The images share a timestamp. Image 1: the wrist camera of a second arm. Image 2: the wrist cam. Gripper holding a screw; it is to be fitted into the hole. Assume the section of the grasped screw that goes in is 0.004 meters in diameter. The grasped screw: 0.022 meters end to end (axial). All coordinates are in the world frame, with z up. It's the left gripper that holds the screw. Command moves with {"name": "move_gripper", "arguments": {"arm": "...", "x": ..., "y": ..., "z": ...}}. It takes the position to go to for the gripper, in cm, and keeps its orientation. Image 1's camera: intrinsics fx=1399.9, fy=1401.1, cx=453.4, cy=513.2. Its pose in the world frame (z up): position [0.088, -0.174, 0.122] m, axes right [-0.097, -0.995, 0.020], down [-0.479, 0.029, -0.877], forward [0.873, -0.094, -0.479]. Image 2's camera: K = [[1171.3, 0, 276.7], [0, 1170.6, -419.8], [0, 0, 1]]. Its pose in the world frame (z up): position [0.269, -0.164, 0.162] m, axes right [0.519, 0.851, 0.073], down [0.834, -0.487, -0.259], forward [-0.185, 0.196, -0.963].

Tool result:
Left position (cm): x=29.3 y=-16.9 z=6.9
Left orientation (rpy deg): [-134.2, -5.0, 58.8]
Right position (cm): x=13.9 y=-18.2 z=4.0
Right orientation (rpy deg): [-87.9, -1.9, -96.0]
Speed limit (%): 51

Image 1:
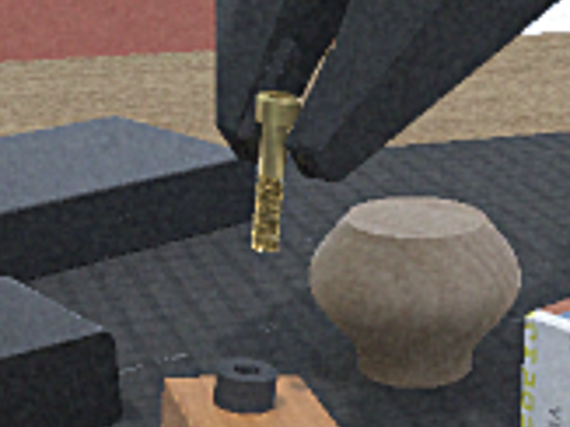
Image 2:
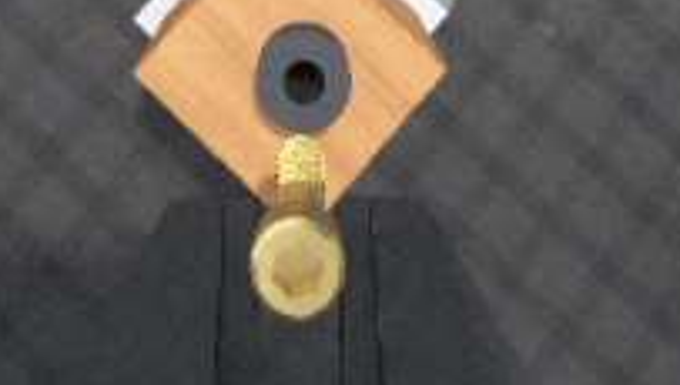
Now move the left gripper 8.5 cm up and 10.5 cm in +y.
{"name": "move_gripper", "arguments": {"arm": "left", "x": 29.3, "y": -6.4, "z": 15.4}}
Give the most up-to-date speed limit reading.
51%
